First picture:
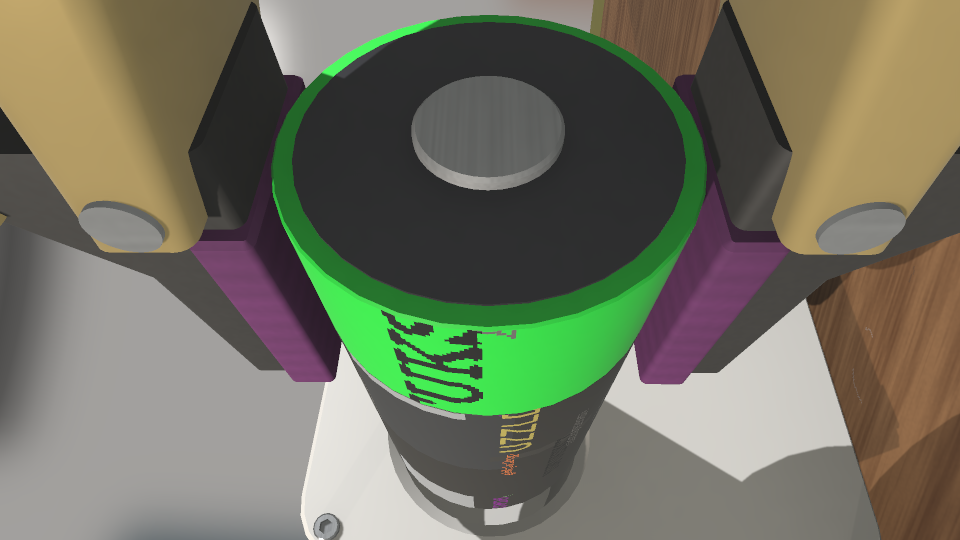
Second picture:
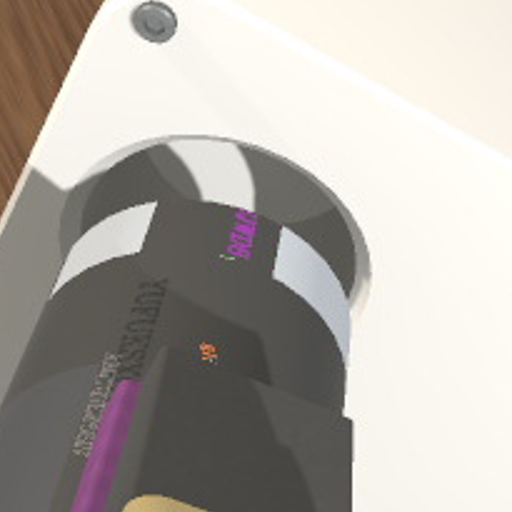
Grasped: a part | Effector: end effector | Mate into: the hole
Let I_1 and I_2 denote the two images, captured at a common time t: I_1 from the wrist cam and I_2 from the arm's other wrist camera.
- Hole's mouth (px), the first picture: (489, 425)
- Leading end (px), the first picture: (487, 405)
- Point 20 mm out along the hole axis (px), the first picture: (498, 386)
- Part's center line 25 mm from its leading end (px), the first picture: (487, 341)
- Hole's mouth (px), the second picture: (216, 266)
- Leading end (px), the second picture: (205, 319)
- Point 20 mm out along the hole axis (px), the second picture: (181, 385)
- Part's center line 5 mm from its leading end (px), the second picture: (198, 348)
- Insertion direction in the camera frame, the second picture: [0.03, -0.67, 0.75]
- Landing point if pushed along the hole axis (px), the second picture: (222, 261)
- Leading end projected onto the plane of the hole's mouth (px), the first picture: (483, 423)
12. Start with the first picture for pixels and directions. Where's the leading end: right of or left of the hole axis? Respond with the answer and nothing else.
Left
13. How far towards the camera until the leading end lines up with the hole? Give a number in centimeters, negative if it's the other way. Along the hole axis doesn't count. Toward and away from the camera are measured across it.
0.01
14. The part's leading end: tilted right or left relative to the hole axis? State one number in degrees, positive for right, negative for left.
4
